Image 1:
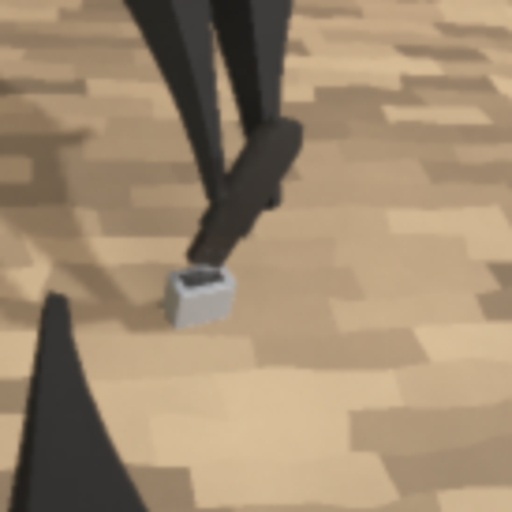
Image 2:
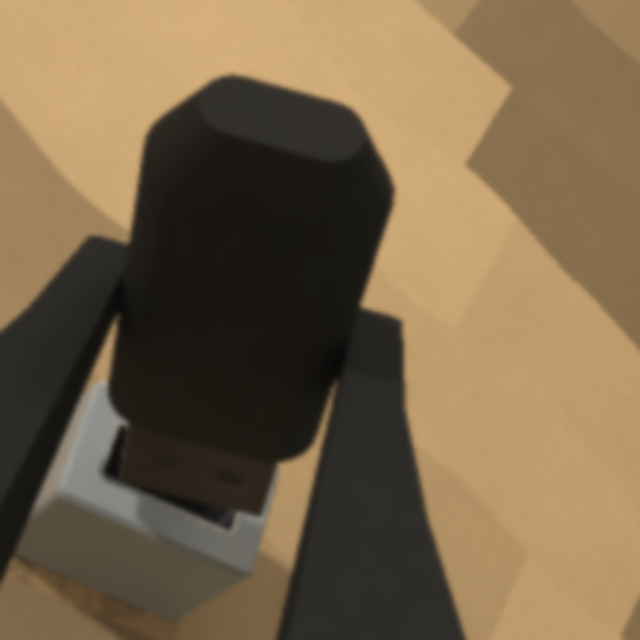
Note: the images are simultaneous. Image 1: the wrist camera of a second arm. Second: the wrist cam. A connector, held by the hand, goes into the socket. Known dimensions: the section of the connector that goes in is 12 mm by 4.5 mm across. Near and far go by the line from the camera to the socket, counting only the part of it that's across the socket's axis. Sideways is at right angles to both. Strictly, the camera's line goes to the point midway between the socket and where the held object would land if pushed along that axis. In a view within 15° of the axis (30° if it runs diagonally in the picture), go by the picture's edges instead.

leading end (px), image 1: (202, 261)
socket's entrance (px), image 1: (202, 278)
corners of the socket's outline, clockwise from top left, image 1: (180, 276), (217, 268), (224, 279), (186, 288)
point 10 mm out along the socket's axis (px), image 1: (207, 253)
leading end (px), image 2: (197, 475)
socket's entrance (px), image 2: (175, 477)
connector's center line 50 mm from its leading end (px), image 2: (282, 118)
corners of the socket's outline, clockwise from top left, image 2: (119, 422), (245, 481), (230, 532), (101, 474)
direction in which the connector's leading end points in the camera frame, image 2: [-0.22, 0.64, 0.74]
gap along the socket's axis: 0.0053 m
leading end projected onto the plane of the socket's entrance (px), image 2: (169, 495)
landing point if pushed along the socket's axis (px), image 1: (200, 274)
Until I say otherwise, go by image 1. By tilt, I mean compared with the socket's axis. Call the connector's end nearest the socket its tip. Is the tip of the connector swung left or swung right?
It's swung left.
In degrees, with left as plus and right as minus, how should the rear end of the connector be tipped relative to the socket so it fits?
+18°
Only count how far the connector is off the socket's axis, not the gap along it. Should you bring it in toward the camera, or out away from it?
In toward the camera
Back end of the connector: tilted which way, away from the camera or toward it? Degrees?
Away from the camera, 11°
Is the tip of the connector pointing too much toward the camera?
Yes
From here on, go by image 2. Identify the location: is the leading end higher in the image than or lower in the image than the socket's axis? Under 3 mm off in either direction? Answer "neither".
neither
